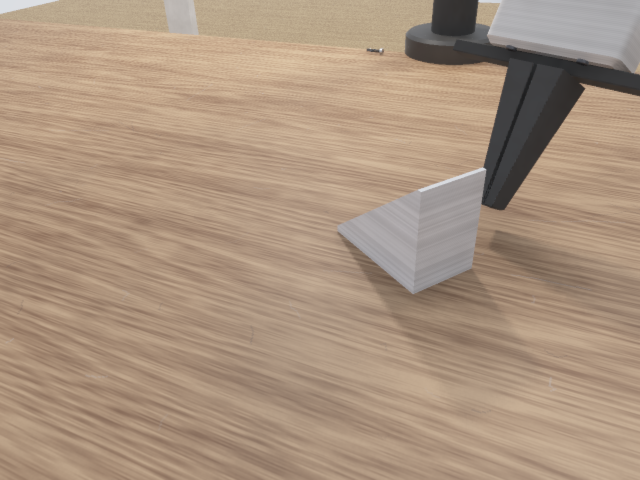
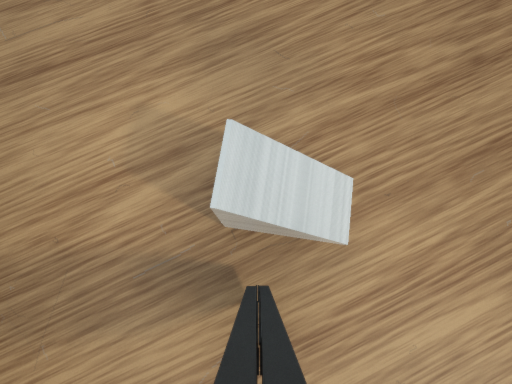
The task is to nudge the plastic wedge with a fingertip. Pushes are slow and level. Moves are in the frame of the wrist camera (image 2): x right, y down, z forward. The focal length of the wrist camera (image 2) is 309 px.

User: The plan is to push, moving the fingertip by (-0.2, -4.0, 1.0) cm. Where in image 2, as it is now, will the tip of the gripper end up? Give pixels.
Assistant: (254, 202)

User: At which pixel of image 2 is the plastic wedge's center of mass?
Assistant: (273, 192)

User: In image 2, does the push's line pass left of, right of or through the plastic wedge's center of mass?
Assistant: Left of it

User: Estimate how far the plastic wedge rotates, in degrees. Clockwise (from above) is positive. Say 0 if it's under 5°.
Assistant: 16

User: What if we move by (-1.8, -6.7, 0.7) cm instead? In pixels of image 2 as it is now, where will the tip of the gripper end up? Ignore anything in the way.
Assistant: (217, 143)

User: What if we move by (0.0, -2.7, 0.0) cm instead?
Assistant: (257, 234)
